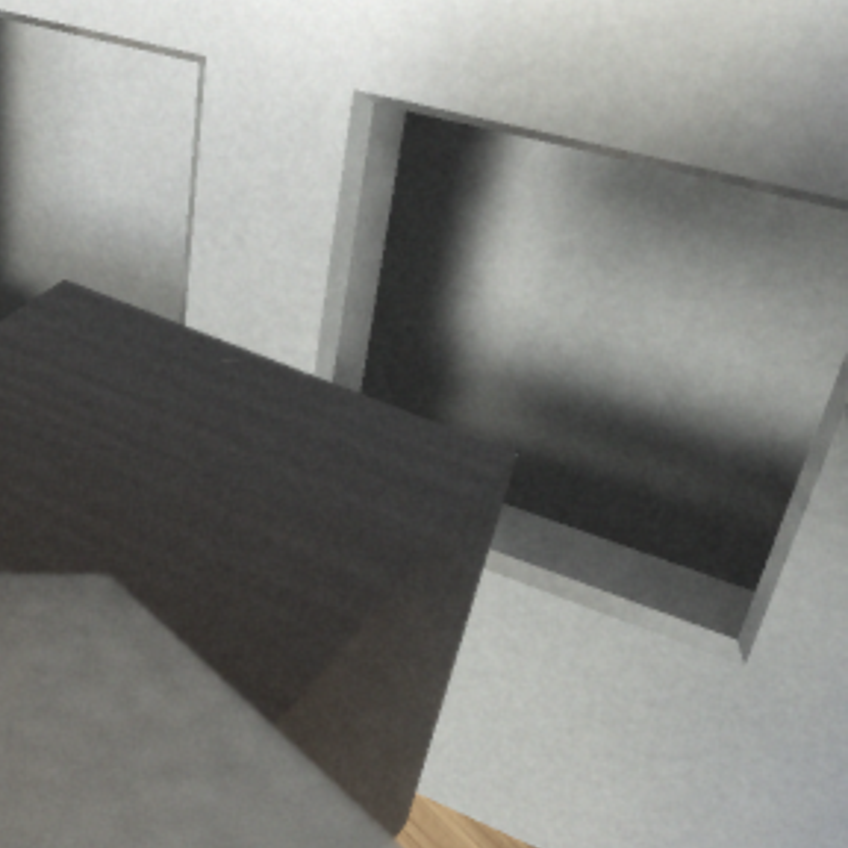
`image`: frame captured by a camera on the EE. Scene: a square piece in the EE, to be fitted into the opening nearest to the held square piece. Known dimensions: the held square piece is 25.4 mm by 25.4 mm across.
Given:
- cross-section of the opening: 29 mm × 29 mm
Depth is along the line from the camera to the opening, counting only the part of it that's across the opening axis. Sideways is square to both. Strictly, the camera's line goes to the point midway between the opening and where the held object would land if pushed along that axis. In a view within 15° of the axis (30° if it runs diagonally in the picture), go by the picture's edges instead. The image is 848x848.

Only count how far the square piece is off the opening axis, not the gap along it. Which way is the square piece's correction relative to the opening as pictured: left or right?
Right
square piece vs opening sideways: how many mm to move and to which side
7 mm, right
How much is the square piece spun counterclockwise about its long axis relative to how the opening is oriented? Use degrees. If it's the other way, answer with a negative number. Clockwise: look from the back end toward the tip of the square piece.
-2
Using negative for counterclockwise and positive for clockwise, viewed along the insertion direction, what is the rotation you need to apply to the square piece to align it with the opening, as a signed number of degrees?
-2°
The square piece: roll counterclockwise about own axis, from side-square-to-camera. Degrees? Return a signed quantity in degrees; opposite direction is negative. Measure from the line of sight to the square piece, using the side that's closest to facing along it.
28
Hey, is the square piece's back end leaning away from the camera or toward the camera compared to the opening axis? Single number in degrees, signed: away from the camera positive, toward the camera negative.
0
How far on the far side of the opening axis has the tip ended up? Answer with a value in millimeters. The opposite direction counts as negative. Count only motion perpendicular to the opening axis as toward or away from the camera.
4
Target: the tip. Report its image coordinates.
[238, 556]
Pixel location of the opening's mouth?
[552, 382]
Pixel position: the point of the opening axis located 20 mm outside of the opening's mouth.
[416, 545]
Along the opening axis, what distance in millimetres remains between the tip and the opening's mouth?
25 mm
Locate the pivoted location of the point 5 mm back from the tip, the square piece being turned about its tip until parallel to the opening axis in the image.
[192, 604]
